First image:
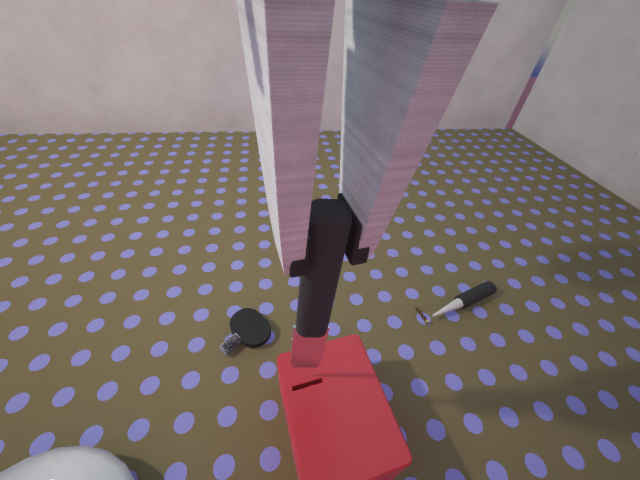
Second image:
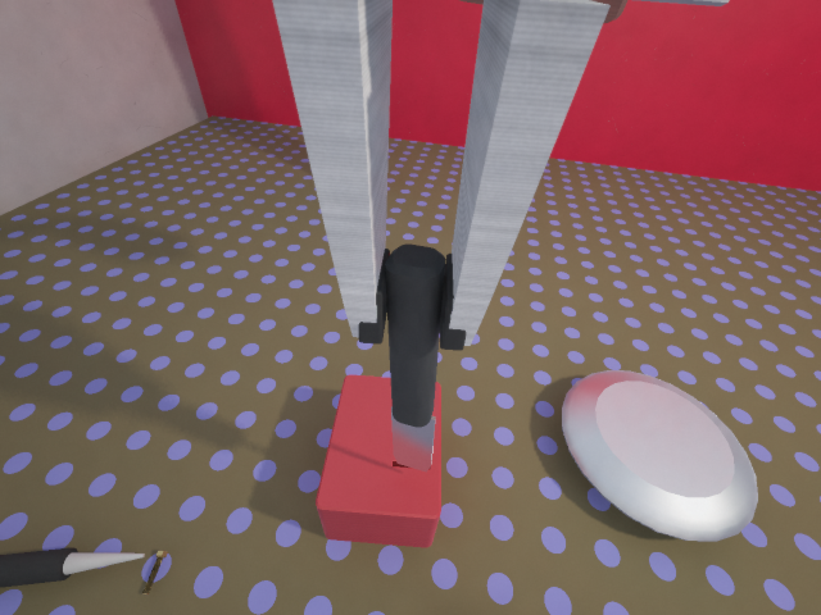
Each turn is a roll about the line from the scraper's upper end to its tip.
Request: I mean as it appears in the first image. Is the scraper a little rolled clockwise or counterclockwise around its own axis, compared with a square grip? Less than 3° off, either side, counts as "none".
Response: clockwise
